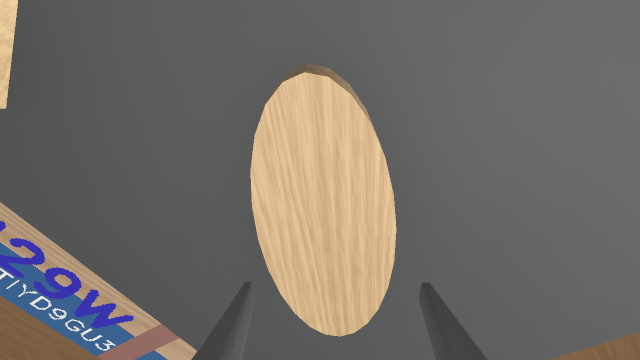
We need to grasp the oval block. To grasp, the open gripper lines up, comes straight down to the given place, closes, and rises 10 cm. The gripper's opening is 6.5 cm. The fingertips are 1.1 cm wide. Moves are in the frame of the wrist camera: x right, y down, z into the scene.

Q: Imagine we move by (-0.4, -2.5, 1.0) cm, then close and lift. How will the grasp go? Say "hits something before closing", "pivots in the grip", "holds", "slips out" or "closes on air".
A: holds

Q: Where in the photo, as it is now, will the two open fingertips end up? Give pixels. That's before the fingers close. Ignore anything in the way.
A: (249, 223) and (403, 224)

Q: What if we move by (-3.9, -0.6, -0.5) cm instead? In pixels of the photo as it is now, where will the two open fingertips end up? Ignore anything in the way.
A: (148, 277) and (319, 278)

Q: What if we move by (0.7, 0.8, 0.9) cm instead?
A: (275, 302) and (430, 303)

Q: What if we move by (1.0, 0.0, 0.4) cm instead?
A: (279, 286) and (441, 287)

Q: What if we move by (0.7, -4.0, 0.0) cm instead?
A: (272, 188) and (438, 188)
